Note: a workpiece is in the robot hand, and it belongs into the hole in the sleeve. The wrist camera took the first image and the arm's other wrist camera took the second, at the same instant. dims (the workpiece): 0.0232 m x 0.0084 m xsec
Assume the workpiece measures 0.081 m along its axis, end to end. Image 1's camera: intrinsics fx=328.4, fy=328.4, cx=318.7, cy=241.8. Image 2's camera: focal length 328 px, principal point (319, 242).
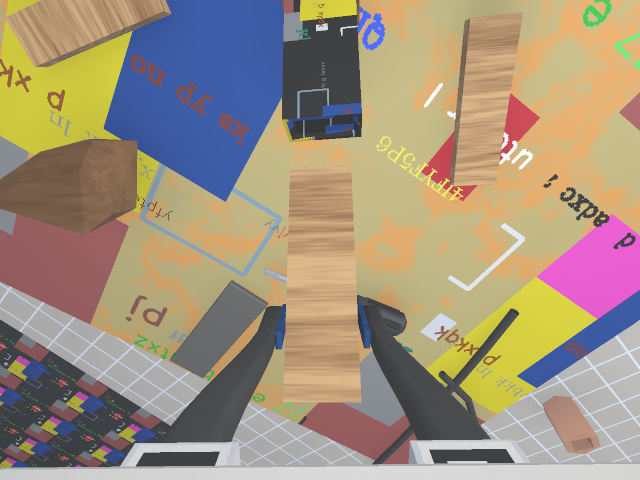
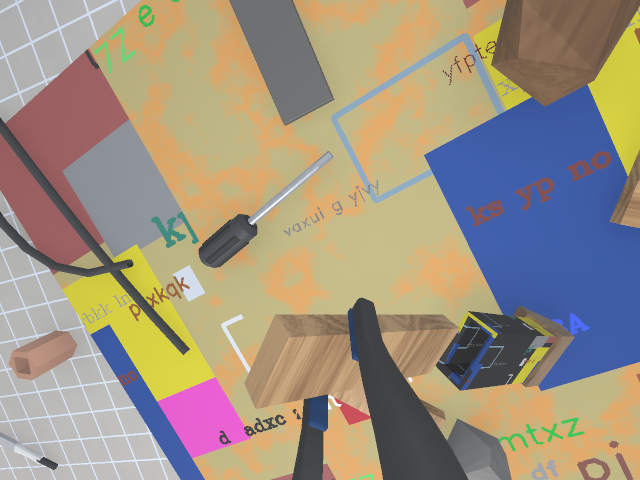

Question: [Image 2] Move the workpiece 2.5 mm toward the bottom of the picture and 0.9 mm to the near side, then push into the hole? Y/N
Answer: No. Tilt the workpiece's back end 3.5° toward the top of the picture and 3.8° to the far side, pivoting on its leading end. Then make that move, and guide it straight in.
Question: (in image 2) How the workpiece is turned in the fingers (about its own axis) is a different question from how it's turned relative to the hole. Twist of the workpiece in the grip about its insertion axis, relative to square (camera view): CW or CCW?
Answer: CCW
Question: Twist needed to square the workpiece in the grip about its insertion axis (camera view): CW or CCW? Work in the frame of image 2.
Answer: CW
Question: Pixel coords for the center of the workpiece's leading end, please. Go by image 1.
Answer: (321, 172)
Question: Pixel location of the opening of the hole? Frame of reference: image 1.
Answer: (323, 128)
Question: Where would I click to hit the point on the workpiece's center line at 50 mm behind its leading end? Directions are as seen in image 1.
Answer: (322, 299)
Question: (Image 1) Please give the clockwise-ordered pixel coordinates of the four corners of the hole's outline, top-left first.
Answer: (291, 123), (353, 118), (354, 133), (295, 137)
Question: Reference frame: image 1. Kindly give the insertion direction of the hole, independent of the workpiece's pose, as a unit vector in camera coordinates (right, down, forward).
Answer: [-0.01, -0.97, 0.26]
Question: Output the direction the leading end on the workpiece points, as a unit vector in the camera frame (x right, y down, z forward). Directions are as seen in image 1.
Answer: [0.00, -0.94, 0.34]
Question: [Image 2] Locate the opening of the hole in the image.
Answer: (463, 350)
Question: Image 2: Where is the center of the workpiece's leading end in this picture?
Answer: (436, 344)
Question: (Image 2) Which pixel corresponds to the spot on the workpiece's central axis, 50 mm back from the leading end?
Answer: (350, 353)
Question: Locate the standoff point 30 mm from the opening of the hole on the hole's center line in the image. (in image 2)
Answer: (420, 350)
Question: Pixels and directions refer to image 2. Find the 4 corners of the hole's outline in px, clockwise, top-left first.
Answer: (469, 320), (487, 335), (458, 379), (442, 364)
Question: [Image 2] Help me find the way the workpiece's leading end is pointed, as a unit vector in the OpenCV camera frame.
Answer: [0.76, 0.14, 0.63]
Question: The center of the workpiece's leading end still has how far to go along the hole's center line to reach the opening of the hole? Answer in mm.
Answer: 17.8 mm
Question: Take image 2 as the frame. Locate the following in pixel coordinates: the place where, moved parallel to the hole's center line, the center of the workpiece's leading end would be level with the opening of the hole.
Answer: (461, 344)
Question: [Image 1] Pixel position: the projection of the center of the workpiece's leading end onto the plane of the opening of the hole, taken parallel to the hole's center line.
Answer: (320, 132)
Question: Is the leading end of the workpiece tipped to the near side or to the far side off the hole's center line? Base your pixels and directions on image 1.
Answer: Far side
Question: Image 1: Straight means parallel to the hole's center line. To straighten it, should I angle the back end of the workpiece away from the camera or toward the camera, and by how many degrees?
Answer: Away from the camera, 5.1 degrees
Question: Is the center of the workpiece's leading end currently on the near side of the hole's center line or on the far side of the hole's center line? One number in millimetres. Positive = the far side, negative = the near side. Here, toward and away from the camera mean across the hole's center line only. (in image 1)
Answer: 2.4
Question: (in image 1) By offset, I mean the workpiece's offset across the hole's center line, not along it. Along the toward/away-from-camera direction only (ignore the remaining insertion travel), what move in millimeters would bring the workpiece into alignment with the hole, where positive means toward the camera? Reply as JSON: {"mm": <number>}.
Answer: {"mm": 2.4}
